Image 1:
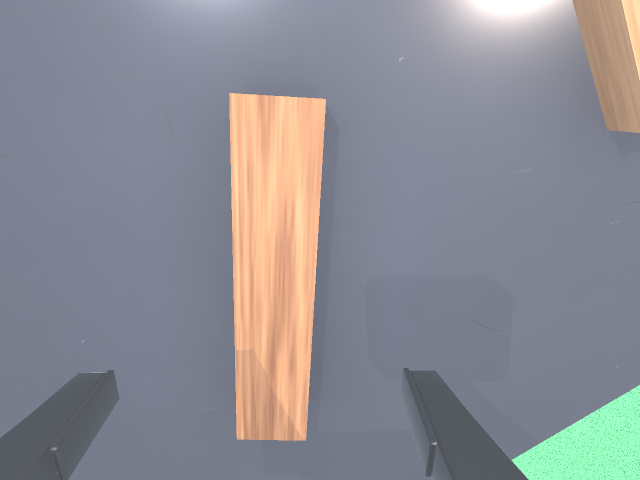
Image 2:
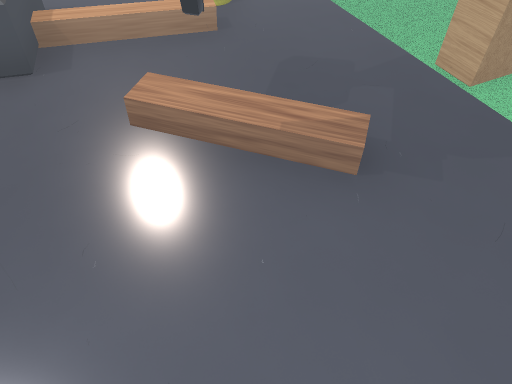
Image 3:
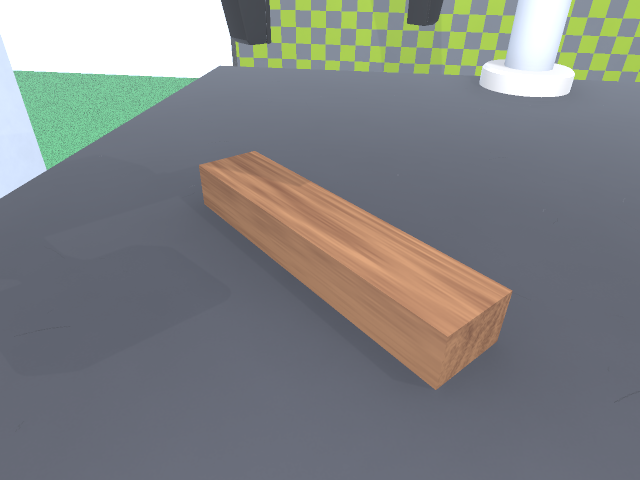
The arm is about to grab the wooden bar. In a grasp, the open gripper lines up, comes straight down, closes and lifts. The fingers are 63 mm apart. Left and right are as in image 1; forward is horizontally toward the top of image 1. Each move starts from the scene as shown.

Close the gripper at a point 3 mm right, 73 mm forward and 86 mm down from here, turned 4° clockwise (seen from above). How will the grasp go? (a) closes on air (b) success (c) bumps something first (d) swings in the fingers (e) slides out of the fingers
a

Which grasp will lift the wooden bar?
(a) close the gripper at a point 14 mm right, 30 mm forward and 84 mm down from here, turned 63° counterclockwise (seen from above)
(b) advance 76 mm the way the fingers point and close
(b)

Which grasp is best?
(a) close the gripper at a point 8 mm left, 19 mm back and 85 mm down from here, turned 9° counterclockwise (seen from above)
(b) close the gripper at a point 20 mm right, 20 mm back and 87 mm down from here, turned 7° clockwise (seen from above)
(a)

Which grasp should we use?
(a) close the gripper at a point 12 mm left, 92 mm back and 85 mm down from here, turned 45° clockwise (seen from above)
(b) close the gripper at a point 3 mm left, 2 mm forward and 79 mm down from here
(b)

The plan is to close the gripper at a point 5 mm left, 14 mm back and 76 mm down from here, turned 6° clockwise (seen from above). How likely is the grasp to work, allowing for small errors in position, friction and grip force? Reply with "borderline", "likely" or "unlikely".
likely

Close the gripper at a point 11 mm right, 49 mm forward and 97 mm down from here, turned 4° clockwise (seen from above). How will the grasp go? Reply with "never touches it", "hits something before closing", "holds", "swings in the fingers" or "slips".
hits something before closing

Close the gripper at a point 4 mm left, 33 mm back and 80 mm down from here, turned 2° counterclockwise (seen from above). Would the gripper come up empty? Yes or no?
No

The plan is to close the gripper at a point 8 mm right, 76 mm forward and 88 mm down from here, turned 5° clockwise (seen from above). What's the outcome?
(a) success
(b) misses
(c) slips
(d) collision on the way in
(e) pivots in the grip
b
